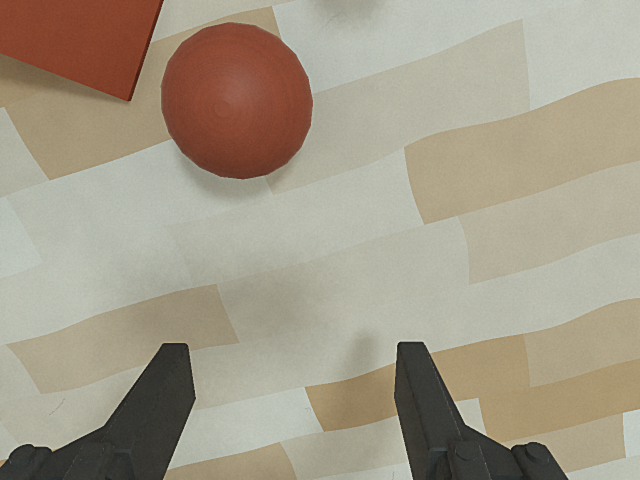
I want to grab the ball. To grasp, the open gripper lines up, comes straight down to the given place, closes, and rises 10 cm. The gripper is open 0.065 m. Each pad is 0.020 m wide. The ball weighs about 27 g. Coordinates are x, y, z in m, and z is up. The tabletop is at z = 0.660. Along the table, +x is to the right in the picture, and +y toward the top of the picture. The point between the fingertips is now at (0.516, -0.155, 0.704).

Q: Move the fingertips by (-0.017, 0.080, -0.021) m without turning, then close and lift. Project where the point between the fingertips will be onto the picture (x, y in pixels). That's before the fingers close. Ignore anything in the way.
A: (236, 107)

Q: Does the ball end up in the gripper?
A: Yes.

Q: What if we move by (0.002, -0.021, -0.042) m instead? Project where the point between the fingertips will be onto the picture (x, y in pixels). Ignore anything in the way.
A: (306, 348)

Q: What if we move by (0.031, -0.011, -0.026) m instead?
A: (377, 351)

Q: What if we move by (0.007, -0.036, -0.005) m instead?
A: (316, 444)

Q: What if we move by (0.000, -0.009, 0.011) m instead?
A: (292, 420)

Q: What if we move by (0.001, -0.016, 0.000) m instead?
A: (298, 411)

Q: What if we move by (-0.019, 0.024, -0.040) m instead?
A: (250, 253)

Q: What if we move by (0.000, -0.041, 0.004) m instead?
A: (295, 476)
